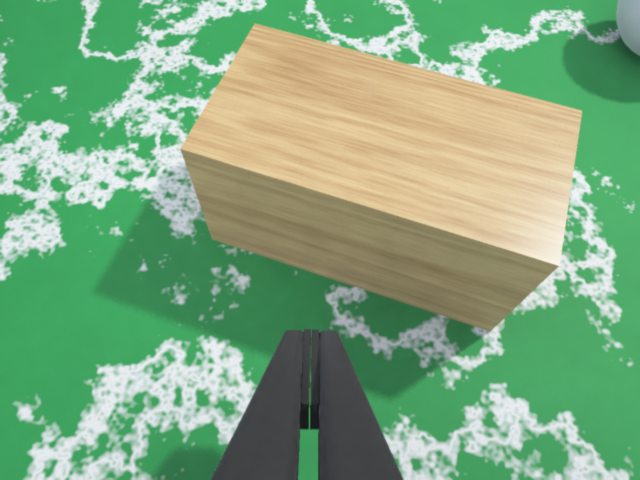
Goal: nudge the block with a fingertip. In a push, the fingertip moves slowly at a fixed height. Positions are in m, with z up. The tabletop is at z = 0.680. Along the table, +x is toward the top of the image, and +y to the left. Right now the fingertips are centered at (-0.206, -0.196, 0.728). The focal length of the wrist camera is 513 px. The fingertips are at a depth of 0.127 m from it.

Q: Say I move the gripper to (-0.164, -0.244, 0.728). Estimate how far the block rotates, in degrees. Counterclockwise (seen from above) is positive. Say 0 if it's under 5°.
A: 19

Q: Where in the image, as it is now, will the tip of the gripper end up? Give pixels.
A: (477, 200)

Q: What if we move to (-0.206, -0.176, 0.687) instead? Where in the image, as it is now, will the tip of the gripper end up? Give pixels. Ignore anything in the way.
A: (246, 377)

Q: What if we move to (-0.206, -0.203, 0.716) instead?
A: (334, 353)

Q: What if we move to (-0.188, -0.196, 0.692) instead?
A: (310, 320)

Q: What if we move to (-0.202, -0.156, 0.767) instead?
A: (93, 255)
